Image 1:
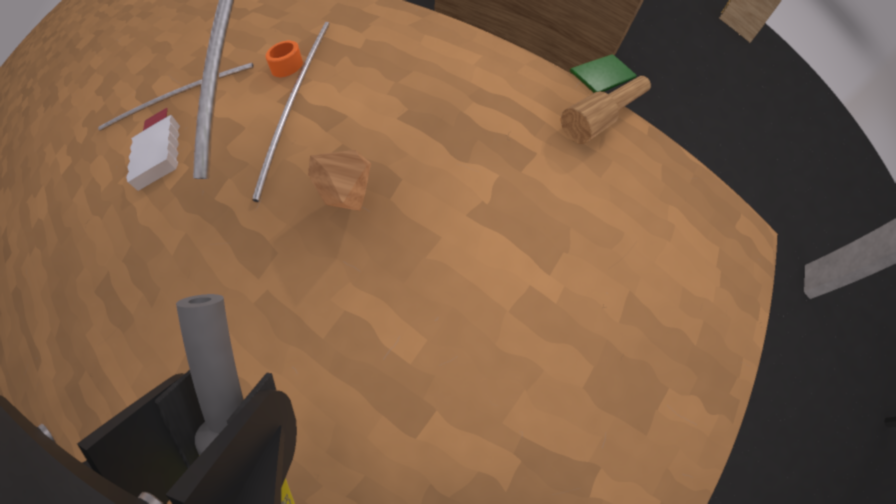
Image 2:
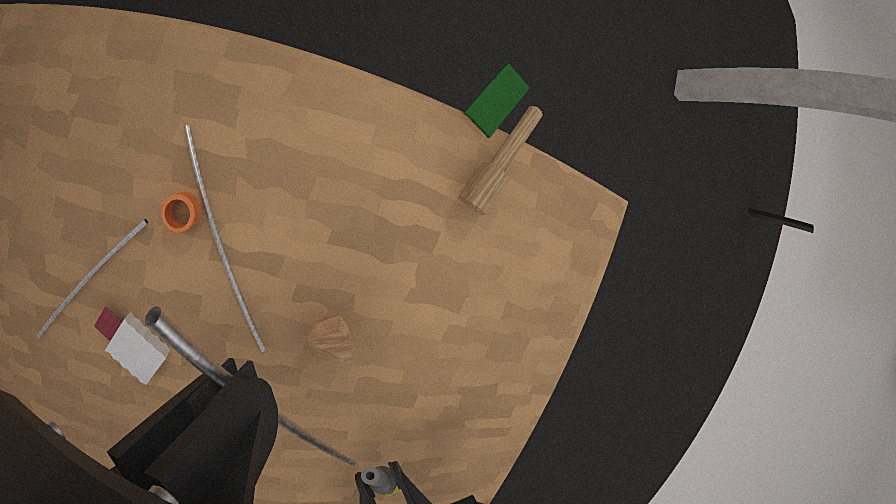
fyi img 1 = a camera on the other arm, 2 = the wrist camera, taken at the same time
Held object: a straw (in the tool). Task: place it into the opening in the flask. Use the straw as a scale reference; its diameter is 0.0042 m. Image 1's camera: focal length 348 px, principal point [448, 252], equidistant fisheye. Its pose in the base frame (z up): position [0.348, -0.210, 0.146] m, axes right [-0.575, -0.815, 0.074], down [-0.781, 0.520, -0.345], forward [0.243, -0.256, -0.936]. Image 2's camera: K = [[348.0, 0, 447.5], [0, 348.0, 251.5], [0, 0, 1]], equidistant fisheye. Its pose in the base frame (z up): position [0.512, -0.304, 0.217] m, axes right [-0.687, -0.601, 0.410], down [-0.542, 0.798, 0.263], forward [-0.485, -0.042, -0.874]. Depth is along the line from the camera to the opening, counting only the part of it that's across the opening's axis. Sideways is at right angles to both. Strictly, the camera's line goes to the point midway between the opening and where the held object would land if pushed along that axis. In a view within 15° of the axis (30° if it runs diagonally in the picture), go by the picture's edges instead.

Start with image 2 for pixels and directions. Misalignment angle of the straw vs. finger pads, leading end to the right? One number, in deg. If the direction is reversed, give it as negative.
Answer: -1

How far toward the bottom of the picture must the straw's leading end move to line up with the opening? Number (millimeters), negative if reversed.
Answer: +3.2

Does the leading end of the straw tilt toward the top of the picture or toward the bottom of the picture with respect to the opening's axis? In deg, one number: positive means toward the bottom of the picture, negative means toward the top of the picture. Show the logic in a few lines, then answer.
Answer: Leading end at [352, 462]
50 mm back along its center line: [322, 445]
If it were straight, that would be at [318, 446]
The difference has a component of 2.1 px toward the top of the picture
At about 2.25 px/mm, that's 2.1 / 2.25 = 0.9 mm
Its back end leans asin(0.9 / 50) = 1° that way, so its leading end points toward the bottom of the picture
Answer: +1

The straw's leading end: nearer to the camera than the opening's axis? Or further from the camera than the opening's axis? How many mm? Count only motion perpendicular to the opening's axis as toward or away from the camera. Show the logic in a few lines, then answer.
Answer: Image 2: leading end at [352, 462], opening at [370, 475]
Image 1: leading end at [201, 178], opening at [199, 300]
Let g be the gap along the axis, d the offset away from image 2's camera, and s the offset downward in image 2
s ≈ -3.2 mm
In image 2 it looks 11.5 mm out along the axis: 0.25 g + 0.97 d + 0.03 s = 11.5
In image 1 it looks 27.4 mm out along the axis: 0.97 g + 0.22 d - 0.03 s = 27.4
Solving: g = 27.0 mm, d = 5.0 mm
Answer: 5.0 mm further

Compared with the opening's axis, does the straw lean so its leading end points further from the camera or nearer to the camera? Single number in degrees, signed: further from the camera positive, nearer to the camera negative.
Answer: +1
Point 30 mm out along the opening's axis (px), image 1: [191, 161]
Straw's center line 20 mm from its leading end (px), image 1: [208, 94]
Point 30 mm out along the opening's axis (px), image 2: [356, 470]
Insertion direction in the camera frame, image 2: [0.03, 0.66, 0.75]
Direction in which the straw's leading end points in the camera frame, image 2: [0.01, 0.67, 0.74]
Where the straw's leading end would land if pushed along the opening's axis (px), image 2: [364, 468]
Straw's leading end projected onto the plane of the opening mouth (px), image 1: [209, 293]
